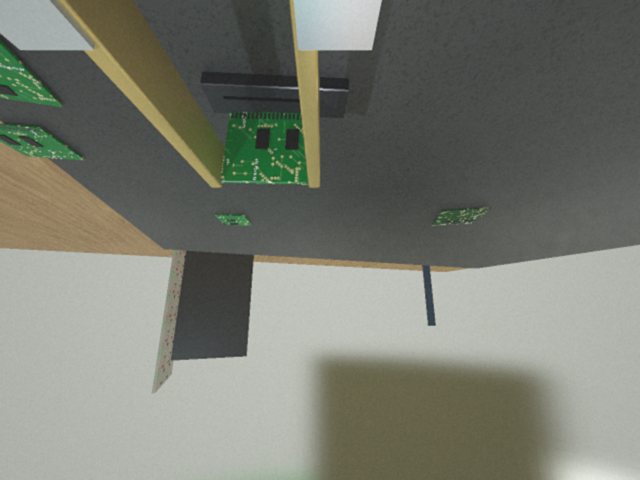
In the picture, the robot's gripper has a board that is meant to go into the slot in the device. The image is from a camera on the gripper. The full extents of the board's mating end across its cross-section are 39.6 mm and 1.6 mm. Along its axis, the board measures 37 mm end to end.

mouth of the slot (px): (262, 99)
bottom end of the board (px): (270, 113)
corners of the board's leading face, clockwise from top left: (229, 111), (310, 113), (310, 115), (231, 113)
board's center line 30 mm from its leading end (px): (265, 168)
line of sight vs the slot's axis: 48°
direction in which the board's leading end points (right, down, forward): [0.02, -0.97, 0.25]

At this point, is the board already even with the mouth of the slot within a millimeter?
no
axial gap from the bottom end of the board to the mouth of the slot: 11 mm
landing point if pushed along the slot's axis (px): (271, 94)
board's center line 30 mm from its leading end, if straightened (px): (266, 168)

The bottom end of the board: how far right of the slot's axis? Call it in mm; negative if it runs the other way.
4

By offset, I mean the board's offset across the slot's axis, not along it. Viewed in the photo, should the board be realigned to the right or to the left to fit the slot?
Left

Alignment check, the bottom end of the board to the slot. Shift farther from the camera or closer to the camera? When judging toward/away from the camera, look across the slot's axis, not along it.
farther

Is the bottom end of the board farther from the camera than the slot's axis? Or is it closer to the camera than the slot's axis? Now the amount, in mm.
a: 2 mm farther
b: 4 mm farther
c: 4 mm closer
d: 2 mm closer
c

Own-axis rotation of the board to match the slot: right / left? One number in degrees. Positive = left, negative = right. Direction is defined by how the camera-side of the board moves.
-3

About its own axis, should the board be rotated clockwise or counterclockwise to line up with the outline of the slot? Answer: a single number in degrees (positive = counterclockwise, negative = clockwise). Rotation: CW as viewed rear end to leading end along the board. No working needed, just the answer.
-3
